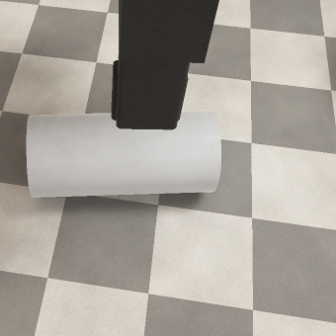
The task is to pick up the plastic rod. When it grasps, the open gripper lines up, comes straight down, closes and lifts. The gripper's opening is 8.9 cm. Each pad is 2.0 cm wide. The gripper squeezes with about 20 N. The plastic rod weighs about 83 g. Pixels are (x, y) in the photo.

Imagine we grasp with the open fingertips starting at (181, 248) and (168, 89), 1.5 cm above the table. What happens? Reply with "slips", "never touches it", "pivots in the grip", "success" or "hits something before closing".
success
